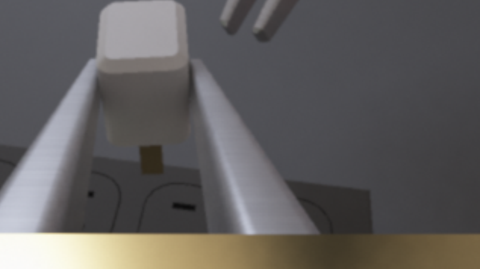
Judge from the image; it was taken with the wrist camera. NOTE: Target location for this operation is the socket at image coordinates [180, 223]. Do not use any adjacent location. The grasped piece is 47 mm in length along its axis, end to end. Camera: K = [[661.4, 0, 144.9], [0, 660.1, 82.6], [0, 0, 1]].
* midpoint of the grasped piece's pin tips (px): (152, 156)
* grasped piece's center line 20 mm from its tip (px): (148, 107)
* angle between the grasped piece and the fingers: 70 degrees
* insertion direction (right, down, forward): [0.03, 0.74, 0.67]
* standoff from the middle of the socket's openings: 19.0 mm
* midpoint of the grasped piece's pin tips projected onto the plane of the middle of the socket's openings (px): (154, 197)
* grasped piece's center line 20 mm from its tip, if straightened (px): (151, 108)

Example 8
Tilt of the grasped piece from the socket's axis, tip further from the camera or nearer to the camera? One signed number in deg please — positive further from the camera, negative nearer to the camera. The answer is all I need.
-1

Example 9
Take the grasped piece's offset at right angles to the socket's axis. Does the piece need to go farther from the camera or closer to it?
Closer to the camera, by 10.1 mm.

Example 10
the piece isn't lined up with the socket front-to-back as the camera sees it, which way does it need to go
forward, toward the camera

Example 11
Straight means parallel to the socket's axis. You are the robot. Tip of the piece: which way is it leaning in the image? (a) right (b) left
a

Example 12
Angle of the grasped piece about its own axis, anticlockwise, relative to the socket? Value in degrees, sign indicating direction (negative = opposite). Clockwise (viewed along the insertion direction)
11

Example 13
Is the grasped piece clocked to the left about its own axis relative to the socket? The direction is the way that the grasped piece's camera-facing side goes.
no

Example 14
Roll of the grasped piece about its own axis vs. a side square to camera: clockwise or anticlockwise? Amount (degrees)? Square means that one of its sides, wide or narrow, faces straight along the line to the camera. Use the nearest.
3 degrees clockwise
